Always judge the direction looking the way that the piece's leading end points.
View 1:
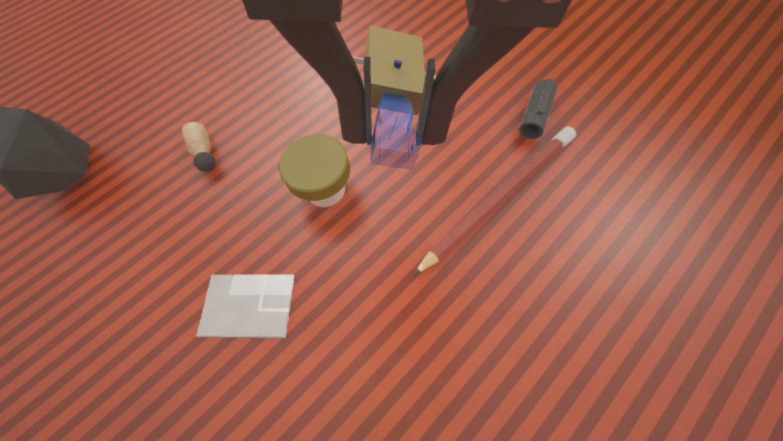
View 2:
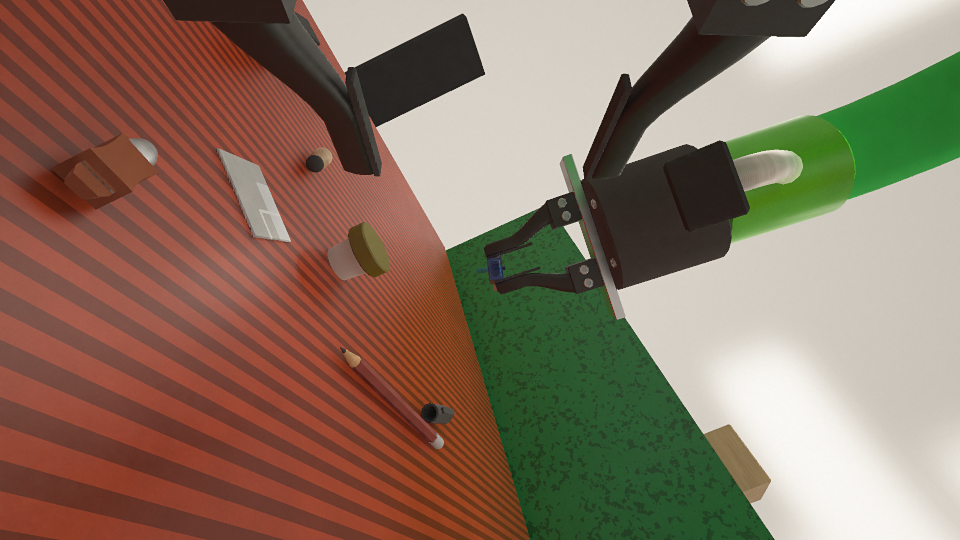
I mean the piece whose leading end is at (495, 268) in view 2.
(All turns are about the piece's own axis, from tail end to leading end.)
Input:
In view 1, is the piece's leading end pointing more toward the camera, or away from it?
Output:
Toward

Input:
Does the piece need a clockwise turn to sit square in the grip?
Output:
Yes
